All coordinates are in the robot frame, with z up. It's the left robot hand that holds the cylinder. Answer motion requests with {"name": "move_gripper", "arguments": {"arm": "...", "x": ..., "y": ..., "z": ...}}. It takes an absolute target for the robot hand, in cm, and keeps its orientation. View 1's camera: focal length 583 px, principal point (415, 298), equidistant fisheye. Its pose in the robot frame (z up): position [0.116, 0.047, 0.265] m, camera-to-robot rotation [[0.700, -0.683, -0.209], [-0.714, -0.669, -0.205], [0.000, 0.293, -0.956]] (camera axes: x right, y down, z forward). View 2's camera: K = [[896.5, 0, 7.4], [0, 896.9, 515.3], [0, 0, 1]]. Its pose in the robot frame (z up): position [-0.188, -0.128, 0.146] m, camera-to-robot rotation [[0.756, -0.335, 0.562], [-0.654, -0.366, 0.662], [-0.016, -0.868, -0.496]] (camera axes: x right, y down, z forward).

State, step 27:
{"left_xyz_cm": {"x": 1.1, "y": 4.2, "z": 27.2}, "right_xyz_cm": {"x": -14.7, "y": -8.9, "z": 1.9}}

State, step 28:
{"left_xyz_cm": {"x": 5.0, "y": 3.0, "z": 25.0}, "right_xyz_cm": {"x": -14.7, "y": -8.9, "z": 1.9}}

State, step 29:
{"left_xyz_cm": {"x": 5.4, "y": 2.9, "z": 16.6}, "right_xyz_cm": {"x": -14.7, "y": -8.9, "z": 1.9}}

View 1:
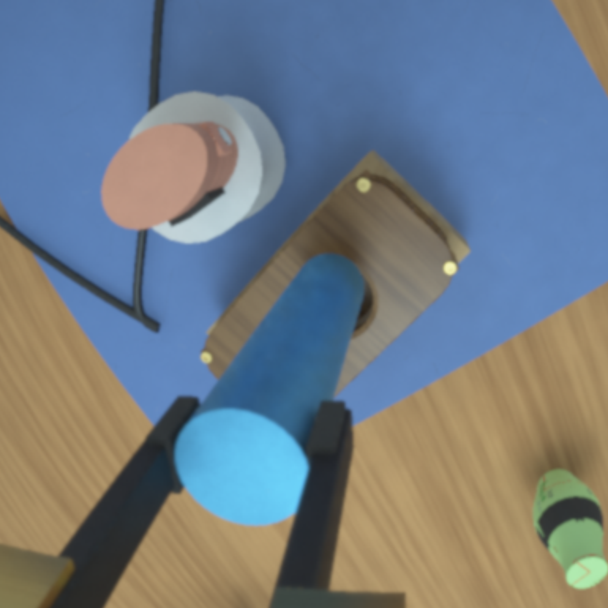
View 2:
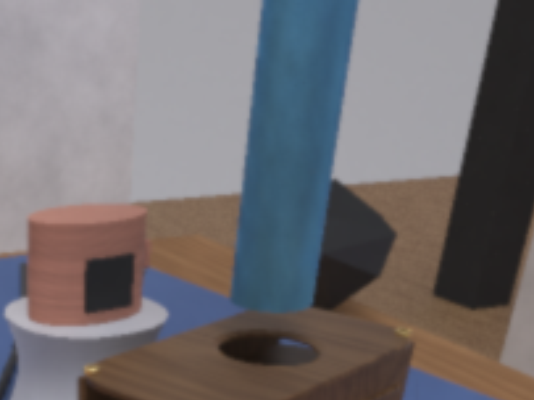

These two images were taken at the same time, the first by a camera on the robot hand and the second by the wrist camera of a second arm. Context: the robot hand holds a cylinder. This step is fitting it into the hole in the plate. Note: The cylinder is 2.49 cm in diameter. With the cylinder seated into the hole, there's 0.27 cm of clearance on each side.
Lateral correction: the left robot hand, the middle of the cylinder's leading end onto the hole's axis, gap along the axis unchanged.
{"name": "move_gripper", "arguments": {"arm": "left", "x": 4.7, "y": 2.3, "z": 16.6}}
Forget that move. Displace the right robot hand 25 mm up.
{"name": "move_gripper", "arguments": {"arm": "right", "x": -14.7, "y": -8.9, "z": 4.4}}
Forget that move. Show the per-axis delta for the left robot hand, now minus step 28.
{"x": 0.4, "y": -0.1, "z": -8.4}
